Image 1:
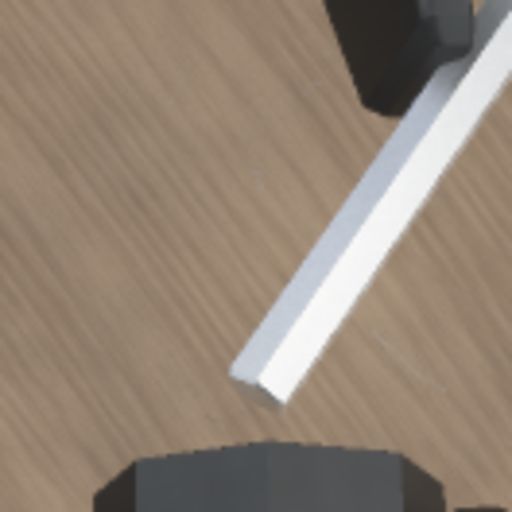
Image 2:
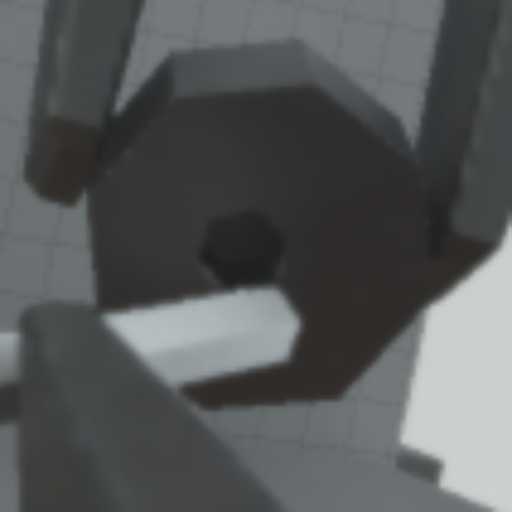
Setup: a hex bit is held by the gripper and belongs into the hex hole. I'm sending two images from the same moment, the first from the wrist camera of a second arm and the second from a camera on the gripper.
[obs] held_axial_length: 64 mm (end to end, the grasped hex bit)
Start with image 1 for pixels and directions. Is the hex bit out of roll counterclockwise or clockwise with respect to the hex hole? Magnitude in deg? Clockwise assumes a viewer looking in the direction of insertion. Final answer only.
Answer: counterclockwise, 1°
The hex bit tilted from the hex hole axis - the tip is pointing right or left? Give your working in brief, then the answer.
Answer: Tip at (254, 395)
30 mm back along its center line: (446, 115)
If it were straight, that would be at (246, 65)
The difference has a component of 197.7 px right
At about 11.58 px/mm, that's 197.7 / 11.58 = 17.1 mm
Its rear end leans asin(17.1 / 30) = 35° that way, so its tip points left
Answer: left
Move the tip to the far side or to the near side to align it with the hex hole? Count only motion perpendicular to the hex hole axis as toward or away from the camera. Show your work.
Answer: Image 1: tip at (254, 395), hex hole at (282, 490)
Image 2: tip at (265, 325), hex hole at (243, 254)
Let g be the gap along the axis, d the offset away from image 1's camera, and s the offset to the right in image 1
s ≈ -2.0 mm
In image 1 it looks 7.9 mm out along the axis: 0.97 g - 0.26 d = 7.9
In image 2 it looks 5.5 mm out along the axis: 0.3 g + 0.85 d - 0.43 s = 5.5
Solving: g = 8.8 mm, d = 2.4 mm
Answer: near side
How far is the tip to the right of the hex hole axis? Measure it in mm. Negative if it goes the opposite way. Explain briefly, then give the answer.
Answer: Tip at (254, 395), hex hole at (282, 490)
Gap along the axis ≈ 8.8 mm
Pushed straight in, it lands at (256, 498)
Its miss has a component of 25.5 px left
Scale that way ≈ 12.51 px/mm
Offset = 25.5 / 12.51 = 2.0 mm
Answer: -2.0
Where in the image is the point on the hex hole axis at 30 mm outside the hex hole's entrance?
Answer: (272, 146)
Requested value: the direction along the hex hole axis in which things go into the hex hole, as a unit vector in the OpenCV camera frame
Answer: [0.03, 0.95, -0.30]
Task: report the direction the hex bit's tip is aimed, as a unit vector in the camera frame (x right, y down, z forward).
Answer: [-0.54, 0.80, -0.25]
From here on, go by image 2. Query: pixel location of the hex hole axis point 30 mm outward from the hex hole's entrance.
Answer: (265, 391)
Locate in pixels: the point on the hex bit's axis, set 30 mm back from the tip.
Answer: (33, 373)
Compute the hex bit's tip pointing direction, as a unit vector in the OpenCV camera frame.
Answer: [0.63, -0.07, 0.77]
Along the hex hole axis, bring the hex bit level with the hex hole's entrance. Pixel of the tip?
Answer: (259, 288)
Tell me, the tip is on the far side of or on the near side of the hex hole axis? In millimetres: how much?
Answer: far side, 3.0 mm
